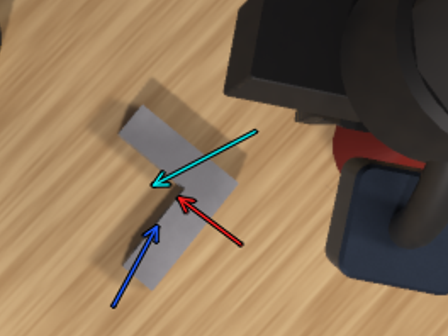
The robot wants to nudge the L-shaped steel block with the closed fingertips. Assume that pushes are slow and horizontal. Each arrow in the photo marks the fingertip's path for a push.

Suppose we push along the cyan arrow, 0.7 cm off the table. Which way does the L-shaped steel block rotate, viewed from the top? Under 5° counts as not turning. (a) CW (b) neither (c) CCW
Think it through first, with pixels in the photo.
The push goes from (255, 131) to (153, 185).
In the photo, it goes mostly left.
The center of mass is at (172, 194).
The push's line passes above the center of mass.
Pushing left, above the center of mass, turns it counterclockwise.
Answer: c
